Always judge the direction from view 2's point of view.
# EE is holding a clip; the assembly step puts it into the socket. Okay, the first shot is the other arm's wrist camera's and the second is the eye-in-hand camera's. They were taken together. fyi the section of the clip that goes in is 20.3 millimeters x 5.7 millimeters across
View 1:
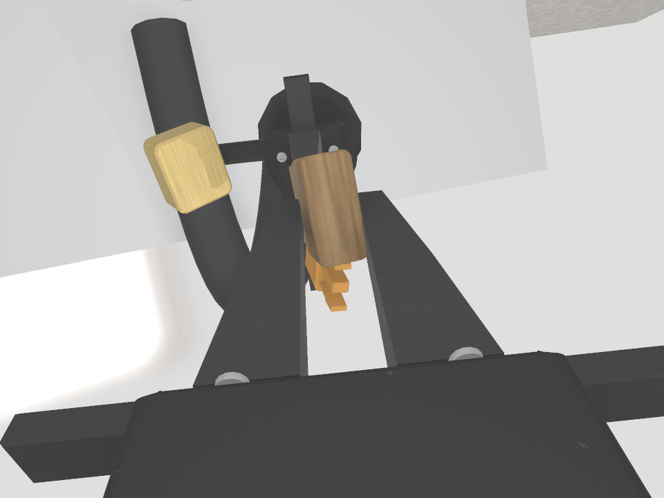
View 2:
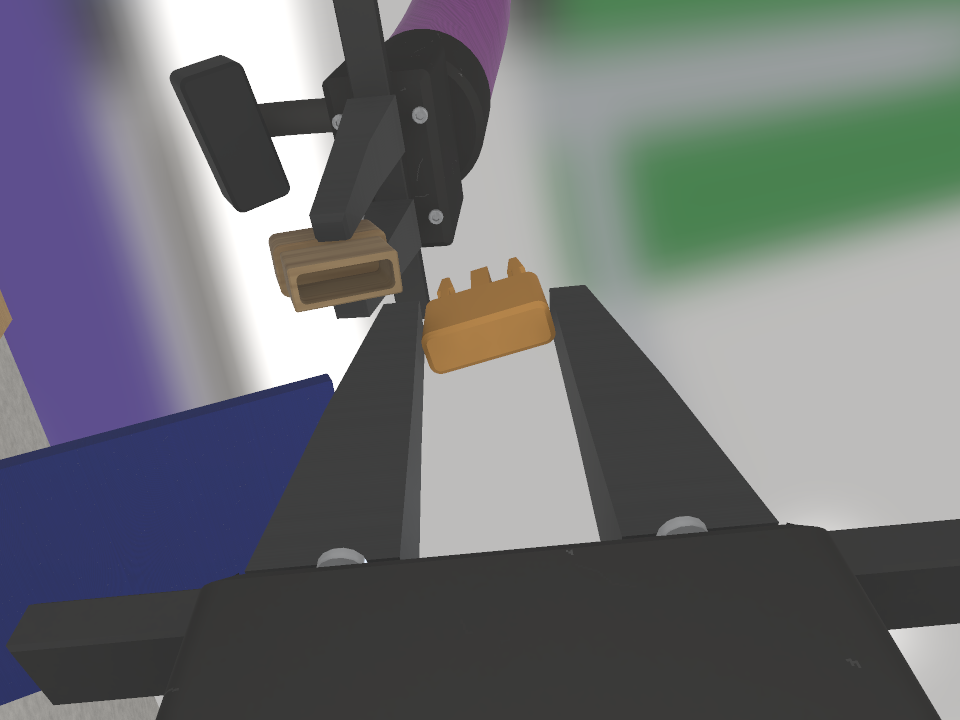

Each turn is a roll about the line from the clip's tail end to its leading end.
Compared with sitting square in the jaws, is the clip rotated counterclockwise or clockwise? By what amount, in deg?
12° counterclockwise
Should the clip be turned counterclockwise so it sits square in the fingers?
no
